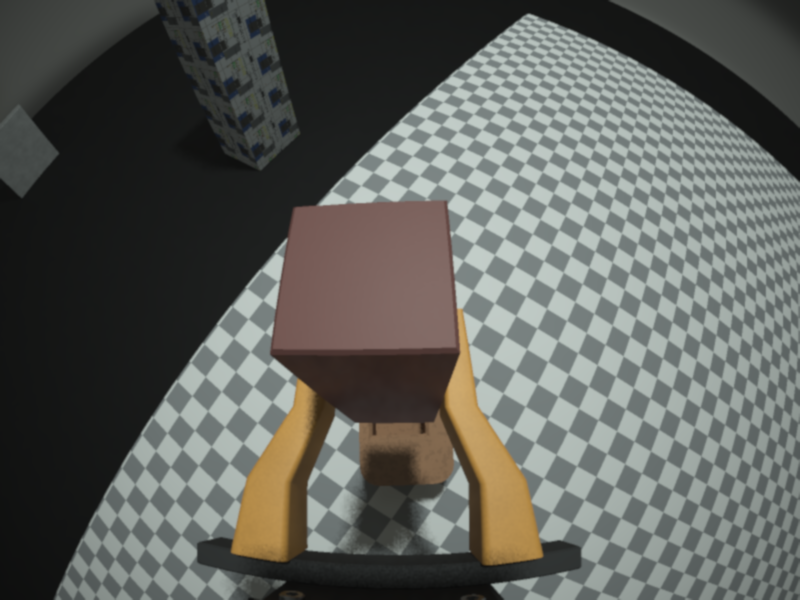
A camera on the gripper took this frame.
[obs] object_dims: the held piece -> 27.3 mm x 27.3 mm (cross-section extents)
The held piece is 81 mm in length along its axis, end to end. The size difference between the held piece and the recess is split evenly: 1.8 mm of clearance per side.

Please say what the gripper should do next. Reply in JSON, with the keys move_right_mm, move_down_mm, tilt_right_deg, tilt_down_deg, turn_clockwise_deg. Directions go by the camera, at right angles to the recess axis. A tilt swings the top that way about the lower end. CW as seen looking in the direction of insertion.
{"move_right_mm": -0.1, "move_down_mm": -1.1, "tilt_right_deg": 2, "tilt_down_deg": 3, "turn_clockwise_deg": -2}
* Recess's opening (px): (398, 408)
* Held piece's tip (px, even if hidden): (394, 385)
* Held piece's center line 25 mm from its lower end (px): (389, 367)
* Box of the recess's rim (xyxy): [371, 381, 425, 435]
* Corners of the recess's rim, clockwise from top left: (371, 383), (423, 381), (425, 433), (372, 435)
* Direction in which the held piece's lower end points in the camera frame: [0.04, 0.44, 0.90]
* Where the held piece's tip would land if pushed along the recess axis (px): (398, 410)
